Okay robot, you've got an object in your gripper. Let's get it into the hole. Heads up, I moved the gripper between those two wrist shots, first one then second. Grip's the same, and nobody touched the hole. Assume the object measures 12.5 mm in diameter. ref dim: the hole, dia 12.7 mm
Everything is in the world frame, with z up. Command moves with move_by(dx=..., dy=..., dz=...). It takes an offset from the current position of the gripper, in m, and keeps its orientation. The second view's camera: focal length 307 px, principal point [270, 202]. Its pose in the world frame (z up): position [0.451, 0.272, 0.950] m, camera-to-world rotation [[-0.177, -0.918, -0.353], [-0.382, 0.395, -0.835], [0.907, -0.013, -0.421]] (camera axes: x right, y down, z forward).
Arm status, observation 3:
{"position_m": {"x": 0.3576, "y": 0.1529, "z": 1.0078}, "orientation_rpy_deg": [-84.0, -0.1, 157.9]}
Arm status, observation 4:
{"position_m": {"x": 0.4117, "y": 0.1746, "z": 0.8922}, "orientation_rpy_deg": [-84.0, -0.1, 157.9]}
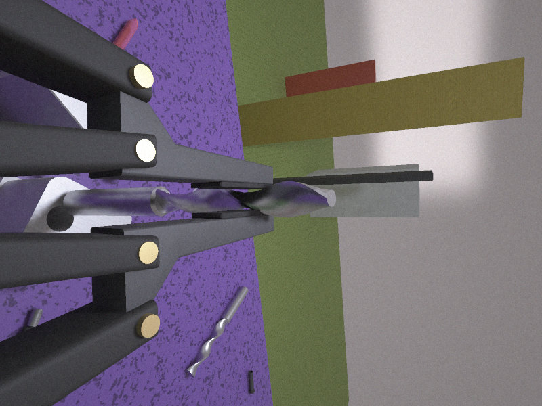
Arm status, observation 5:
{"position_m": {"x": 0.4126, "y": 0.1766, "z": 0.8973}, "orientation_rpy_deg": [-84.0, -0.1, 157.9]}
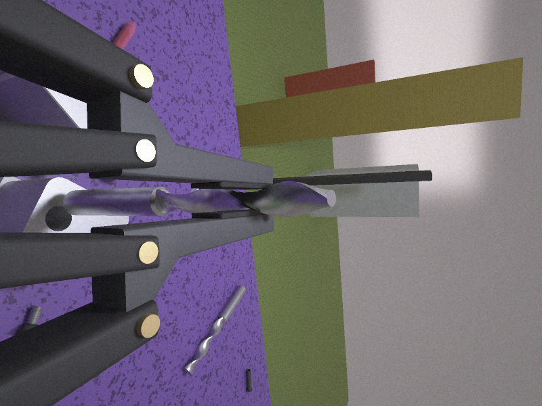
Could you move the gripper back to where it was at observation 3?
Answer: move_by(dx=-0.0550, dy=-0.0237, dz=0.1105)

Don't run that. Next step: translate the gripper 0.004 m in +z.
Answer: move_by(dx=0.0000, dy=0.0000, dz=0.0040)

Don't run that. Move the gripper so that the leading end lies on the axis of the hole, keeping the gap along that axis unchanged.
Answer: move_by(dx=-0.0059, dy=0.0058, dz=0.0000)
